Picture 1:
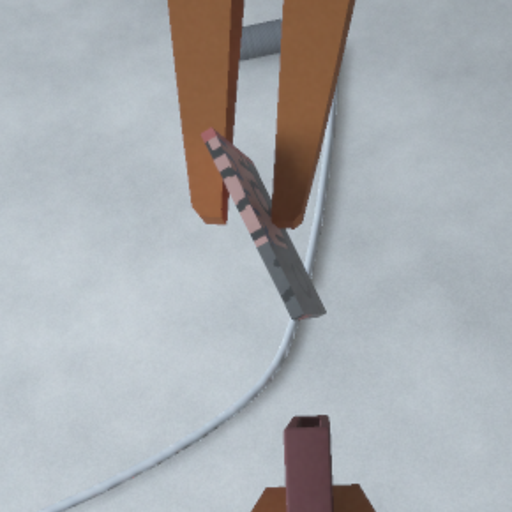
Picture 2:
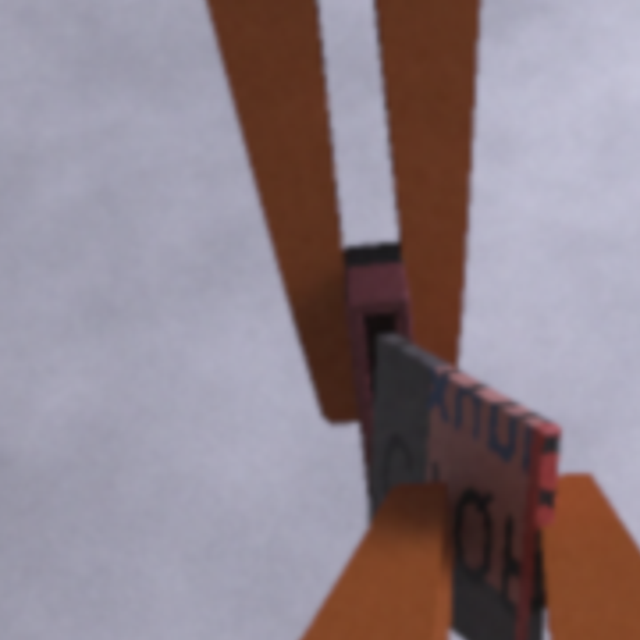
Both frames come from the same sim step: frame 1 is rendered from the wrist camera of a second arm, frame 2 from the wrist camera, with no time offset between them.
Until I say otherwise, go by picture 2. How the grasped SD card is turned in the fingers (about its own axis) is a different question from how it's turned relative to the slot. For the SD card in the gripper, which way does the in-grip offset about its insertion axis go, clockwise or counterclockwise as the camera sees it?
clockwise

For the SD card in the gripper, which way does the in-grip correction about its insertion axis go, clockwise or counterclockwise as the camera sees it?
counterclockwise

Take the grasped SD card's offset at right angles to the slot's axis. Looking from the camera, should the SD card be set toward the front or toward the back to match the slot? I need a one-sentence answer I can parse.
It should be set toward the back.

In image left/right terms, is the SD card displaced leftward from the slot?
Yes

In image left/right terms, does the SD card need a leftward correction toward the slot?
No

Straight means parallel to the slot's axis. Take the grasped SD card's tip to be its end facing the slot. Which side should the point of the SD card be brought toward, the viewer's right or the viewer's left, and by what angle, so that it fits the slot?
The viewer's right, 24°

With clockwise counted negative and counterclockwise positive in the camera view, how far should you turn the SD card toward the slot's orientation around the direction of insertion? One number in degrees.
+10°
